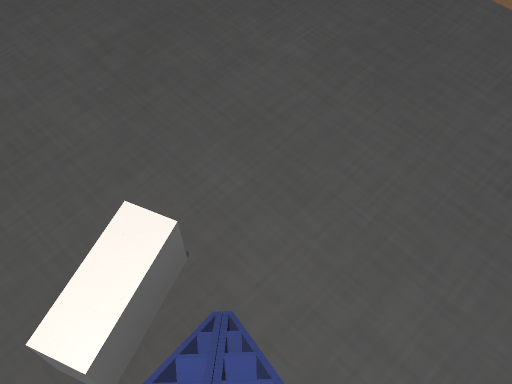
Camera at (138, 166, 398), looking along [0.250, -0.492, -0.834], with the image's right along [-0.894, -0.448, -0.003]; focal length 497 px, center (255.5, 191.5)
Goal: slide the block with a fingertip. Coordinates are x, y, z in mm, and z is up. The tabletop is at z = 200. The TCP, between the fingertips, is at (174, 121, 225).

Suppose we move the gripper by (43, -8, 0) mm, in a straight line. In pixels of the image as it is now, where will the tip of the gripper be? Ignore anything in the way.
(133, 260)

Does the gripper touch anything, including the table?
Yes

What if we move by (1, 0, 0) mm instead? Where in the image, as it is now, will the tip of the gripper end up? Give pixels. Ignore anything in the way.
(220, 327)
